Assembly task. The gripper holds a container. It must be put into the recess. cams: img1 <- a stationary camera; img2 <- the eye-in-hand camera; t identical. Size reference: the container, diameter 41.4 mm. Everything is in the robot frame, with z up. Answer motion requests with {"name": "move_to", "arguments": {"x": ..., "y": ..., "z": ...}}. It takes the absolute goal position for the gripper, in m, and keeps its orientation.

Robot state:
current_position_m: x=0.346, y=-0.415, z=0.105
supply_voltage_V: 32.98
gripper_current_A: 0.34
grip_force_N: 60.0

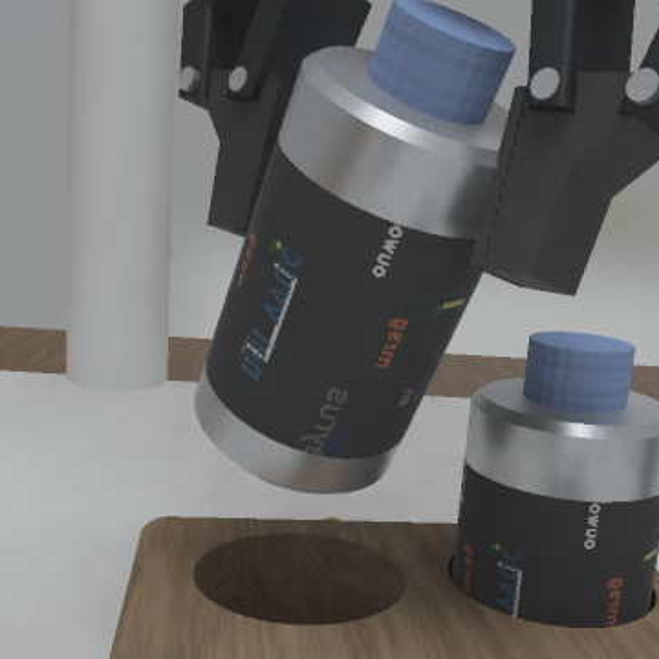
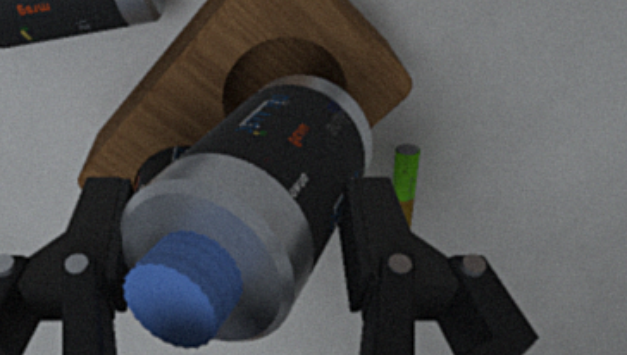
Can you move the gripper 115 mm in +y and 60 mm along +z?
{"name": "move_to", "arguments": {"x": 0.346, "y": -0.300, "z": 0.165}}
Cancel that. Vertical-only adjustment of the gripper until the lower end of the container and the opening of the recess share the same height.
{"name": "move_to", "arguments": {"x": 0.346, "y": -0.415, "z": 0.075}}
